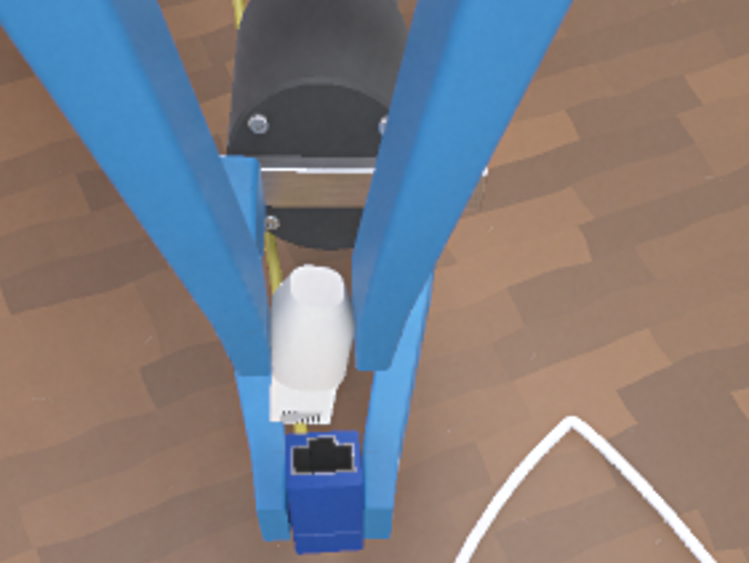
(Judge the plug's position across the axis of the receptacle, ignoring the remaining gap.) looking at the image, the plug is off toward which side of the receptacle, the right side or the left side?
the left side
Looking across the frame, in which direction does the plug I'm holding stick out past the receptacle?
To the left.
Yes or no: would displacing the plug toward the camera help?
Yes
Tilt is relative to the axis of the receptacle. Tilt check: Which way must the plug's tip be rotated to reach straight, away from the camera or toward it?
The tip must be rotated 7° toward the camera.
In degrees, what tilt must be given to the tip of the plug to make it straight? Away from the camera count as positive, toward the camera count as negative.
-7°
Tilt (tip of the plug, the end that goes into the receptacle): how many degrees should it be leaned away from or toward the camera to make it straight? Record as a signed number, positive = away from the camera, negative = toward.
-7°
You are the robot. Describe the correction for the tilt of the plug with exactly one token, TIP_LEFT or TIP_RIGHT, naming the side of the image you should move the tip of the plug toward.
TIP_RIGHT
